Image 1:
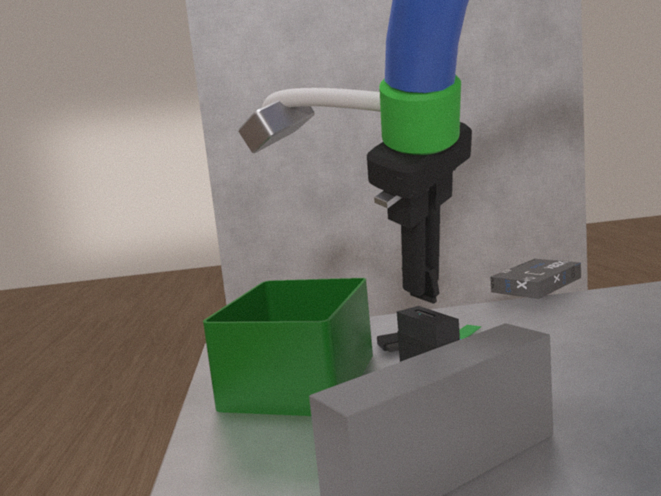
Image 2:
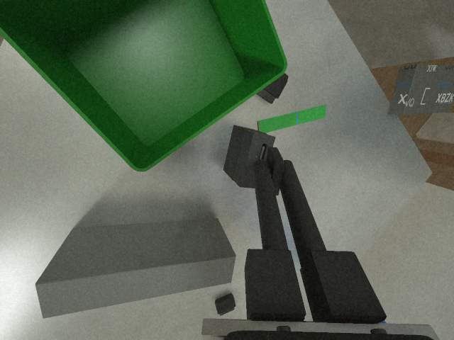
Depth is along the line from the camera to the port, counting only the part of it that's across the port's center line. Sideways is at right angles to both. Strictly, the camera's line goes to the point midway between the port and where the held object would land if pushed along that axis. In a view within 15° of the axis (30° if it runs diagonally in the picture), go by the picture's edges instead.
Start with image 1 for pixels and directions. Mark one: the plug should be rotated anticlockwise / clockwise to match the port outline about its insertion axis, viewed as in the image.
clockwise

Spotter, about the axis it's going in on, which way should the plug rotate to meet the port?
Clockwise

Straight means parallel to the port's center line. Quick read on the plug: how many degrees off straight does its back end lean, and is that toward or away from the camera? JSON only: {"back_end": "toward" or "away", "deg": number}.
{"back_end": "toward", "deg": 21}

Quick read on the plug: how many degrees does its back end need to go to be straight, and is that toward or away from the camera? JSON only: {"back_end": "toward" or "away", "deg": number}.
{"back_end": "away", "deg": 21}

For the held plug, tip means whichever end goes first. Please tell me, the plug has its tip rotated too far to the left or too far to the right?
Too far to the right.

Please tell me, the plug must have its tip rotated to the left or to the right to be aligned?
To the left.

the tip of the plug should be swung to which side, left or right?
left
